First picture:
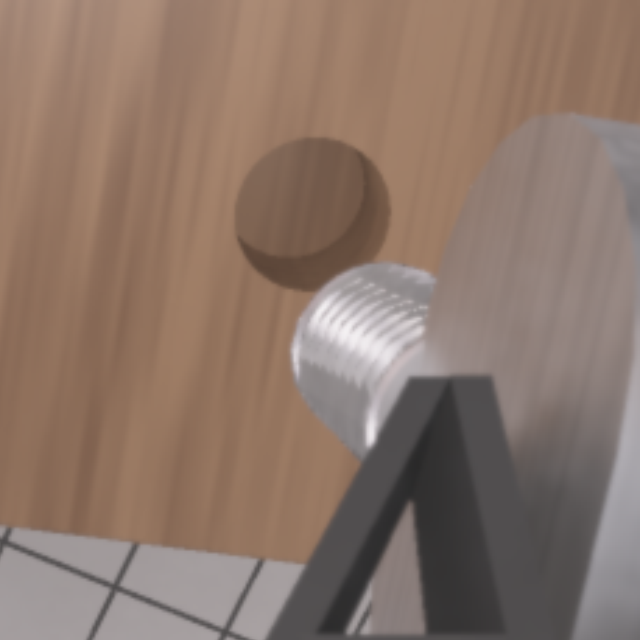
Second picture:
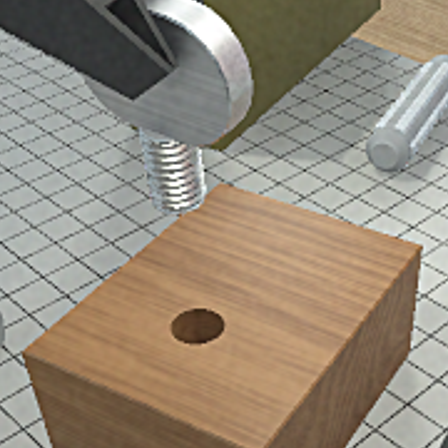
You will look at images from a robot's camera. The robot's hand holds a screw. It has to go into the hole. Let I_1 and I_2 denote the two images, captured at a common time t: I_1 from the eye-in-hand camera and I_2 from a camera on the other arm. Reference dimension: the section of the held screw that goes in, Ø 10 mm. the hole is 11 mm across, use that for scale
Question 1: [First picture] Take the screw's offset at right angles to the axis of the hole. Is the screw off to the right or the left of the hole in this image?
The left
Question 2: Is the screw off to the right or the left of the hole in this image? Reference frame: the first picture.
The left
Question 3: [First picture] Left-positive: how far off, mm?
0.7 mm
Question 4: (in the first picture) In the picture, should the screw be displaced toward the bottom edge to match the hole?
No
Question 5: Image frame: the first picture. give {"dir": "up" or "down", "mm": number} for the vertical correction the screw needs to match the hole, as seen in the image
{"dir": "up", "mm": 1.3}
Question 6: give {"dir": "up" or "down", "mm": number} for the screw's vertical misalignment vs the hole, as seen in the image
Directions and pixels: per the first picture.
{"dir": "down", "mm": 1.3}
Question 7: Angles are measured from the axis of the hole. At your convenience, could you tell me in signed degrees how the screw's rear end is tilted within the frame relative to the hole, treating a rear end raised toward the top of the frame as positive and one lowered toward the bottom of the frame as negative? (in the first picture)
+2.0°
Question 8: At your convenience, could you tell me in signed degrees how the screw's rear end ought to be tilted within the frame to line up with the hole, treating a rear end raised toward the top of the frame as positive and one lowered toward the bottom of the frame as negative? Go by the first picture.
-2.0°
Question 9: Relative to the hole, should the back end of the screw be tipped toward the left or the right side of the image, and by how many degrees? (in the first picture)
Toward the left side, 5.6 degrees
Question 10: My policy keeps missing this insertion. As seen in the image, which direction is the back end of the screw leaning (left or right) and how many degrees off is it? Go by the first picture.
Right, 5.6 degrees
